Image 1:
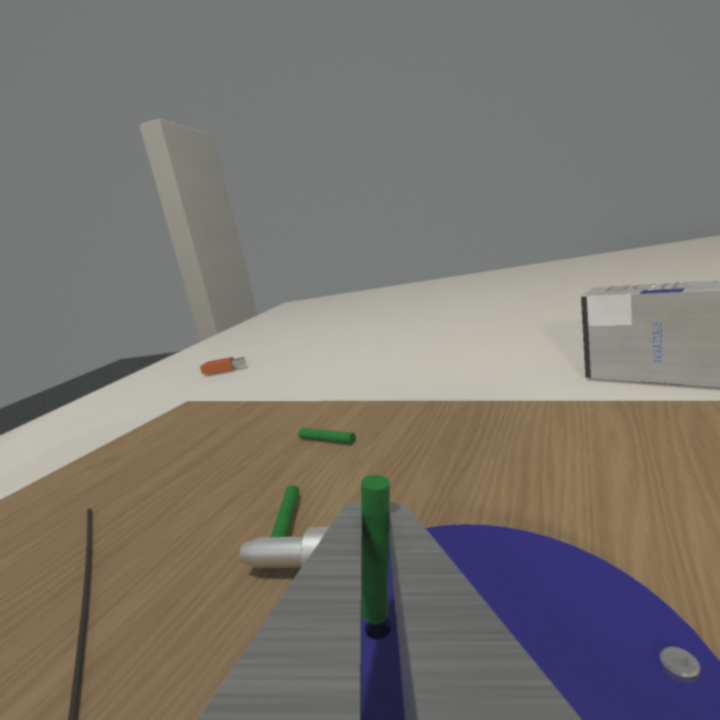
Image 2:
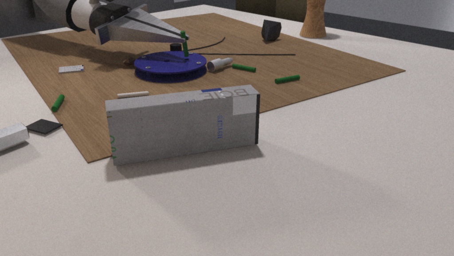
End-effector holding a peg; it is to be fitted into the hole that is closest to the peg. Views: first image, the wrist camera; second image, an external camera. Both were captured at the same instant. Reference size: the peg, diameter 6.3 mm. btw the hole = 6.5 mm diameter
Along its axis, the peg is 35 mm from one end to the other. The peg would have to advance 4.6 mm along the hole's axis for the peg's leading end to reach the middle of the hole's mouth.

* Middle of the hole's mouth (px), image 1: (378, 627)
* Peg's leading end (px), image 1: (374, 612)
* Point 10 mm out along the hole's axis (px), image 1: (370, 594)
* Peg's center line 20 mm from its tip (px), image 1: (375, 541)
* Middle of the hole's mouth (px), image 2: (186, 59)
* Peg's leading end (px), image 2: (186, 56)
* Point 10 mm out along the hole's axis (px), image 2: (186, 52)
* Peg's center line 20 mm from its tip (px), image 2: (184, 42)
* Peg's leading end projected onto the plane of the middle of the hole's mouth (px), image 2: (186, 59)
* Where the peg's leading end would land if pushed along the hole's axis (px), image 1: (378, 627)

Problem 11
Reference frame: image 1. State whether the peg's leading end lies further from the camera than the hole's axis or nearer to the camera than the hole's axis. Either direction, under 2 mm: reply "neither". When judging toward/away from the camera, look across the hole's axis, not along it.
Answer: neither

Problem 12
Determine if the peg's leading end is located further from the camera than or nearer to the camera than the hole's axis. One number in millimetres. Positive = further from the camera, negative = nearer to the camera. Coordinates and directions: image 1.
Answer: 0.0

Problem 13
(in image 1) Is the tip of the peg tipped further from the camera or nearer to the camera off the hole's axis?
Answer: Further

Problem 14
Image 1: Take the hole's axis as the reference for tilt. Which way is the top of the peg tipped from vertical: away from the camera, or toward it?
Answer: toward

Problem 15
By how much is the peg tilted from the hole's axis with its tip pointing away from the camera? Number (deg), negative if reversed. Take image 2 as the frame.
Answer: +8

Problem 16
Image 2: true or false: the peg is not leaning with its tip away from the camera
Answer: false

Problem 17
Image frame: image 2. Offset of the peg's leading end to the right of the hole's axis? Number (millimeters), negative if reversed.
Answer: 0.0

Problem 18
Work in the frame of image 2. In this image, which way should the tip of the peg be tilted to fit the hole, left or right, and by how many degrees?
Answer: Left, 6 degrees

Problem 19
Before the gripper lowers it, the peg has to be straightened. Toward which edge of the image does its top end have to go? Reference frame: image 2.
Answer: Right
